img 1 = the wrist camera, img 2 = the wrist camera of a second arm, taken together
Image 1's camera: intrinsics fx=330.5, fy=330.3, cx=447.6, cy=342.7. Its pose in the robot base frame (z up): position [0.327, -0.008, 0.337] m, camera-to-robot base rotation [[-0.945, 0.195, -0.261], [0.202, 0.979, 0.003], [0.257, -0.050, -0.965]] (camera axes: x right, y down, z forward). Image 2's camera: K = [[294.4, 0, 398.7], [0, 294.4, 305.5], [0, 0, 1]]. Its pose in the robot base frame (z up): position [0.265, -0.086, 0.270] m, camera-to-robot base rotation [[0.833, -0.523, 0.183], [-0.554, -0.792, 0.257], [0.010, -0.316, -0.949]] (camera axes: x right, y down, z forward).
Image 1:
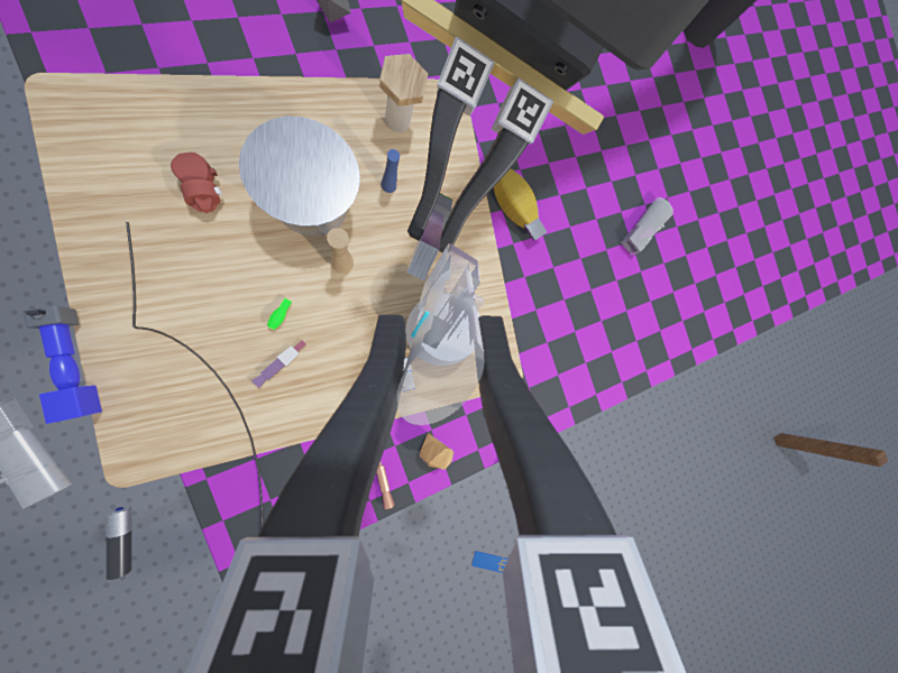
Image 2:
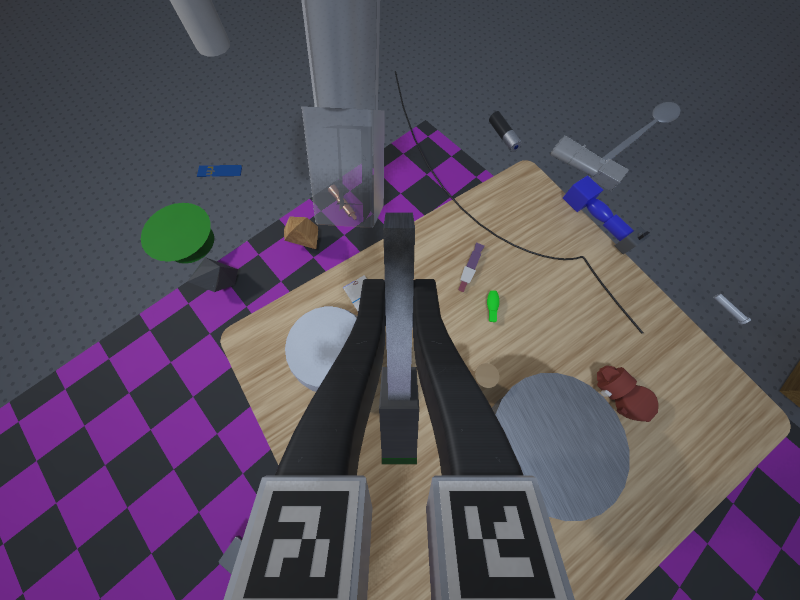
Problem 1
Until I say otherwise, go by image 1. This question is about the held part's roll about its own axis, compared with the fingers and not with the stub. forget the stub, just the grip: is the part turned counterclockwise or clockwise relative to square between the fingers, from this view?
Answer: clockwise
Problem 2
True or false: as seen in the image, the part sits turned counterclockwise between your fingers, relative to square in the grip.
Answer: False
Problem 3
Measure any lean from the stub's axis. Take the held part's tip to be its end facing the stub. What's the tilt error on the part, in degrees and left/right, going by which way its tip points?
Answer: 2° right
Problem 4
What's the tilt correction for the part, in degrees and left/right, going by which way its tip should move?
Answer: 2° left
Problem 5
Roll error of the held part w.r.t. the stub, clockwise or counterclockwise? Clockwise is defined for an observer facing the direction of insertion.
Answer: Clockwise
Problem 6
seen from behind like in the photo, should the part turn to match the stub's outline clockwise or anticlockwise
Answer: anticlockwise
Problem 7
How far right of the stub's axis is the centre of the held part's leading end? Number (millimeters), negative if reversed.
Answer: 12.8
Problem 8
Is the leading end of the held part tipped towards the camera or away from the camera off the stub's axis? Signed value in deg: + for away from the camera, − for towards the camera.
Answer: 2
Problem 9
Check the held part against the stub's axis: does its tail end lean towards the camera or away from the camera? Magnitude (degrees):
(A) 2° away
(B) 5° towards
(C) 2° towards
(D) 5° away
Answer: C
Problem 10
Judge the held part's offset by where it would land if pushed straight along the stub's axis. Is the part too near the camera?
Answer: No
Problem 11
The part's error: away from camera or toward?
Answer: Away from the camera.
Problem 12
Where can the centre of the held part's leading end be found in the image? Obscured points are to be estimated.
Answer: (450, 273)
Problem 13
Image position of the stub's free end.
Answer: (422, 261)
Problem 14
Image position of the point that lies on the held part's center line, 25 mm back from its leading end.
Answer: (448, 296)
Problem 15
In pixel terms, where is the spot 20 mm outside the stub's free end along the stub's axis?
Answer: (418, 279)
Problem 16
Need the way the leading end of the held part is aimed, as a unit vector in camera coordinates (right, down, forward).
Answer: [0.05, -0.52, 0.85]
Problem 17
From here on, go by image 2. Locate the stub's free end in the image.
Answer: (399, 219)
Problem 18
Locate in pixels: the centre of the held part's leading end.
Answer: (352, 213)
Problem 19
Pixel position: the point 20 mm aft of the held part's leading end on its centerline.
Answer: (349, 131)
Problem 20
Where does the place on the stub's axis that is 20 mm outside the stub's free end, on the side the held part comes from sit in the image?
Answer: (399, 140)
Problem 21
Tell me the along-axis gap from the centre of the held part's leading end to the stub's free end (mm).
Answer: 2.0
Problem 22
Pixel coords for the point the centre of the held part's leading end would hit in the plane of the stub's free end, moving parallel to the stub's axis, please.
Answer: (353, 221)
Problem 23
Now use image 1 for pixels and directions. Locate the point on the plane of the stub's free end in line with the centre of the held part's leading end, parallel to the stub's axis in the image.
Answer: (450, 271)
